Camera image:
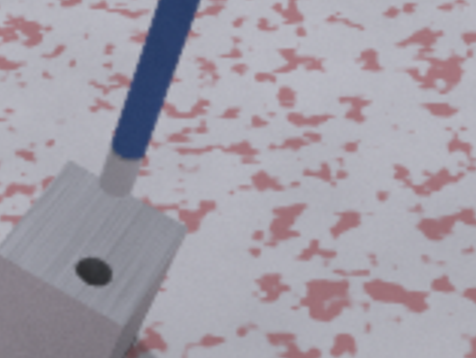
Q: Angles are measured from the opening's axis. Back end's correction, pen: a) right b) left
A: a
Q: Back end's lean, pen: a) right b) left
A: b
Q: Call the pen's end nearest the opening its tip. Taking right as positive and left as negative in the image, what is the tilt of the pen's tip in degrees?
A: 3°
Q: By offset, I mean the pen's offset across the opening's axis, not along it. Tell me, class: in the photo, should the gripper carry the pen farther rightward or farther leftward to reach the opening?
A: It should carry it farther rightward.
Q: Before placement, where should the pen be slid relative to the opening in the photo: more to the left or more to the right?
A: It should be slid more to the right.
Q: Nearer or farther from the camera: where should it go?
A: farther
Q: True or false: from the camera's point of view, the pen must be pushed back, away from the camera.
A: True
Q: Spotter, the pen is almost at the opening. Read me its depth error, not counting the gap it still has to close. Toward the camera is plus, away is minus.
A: +2 mm
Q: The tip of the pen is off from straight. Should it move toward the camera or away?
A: toward
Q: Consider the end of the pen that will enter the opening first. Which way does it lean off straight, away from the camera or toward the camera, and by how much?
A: Away from the camera, 2°
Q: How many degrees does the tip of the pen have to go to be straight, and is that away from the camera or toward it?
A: 2°, toward the camera
